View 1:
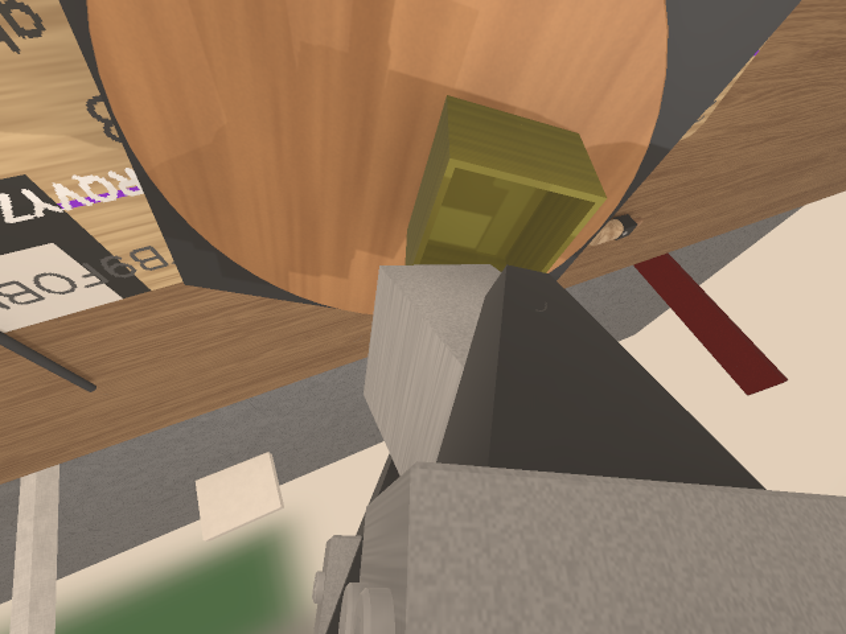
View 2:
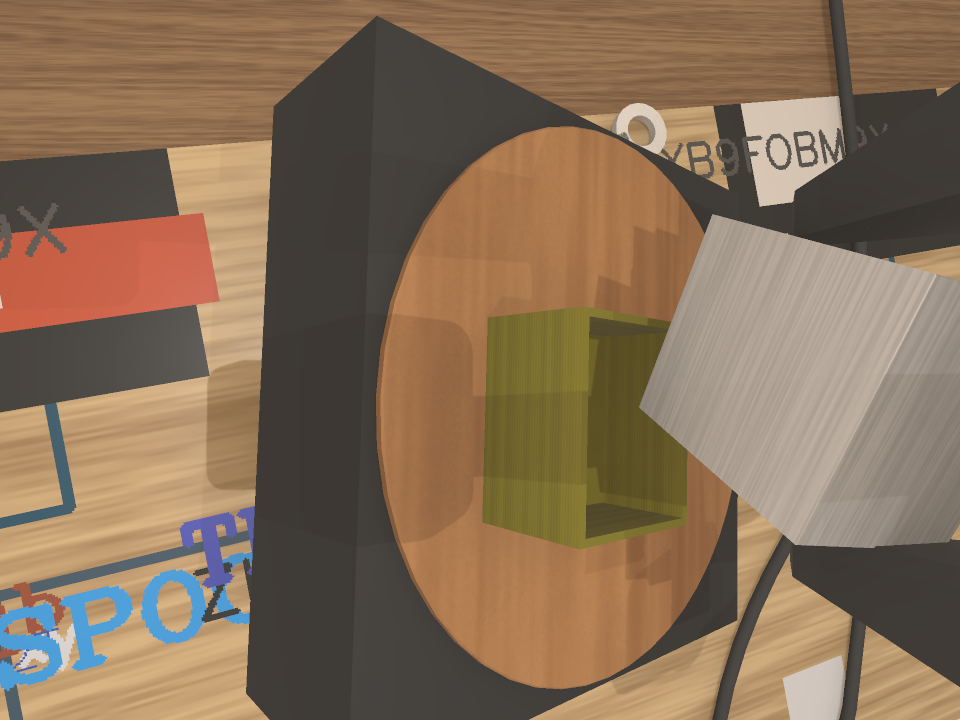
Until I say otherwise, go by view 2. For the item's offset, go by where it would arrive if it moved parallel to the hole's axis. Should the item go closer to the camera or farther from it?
Closer
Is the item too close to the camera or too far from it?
Too far
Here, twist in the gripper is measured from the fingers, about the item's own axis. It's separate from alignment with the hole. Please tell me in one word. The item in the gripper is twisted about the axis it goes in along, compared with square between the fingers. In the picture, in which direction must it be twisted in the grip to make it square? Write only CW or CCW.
CCW
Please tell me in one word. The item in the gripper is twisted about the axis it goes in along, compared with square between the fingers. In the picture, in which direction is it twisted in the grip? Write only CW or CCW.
CW
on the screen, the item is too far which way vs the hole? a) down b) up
b
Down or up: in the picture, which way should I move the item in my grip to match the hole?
down
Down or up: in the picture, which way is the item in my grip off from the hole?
up
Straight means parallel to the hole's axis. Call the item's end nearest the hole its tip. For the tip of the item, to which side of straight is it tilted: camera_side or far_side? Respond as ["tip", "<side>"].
["tip", "far_side"]
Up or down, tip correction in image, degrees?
Down 24°
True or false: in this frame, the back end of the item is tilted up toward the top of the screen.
False
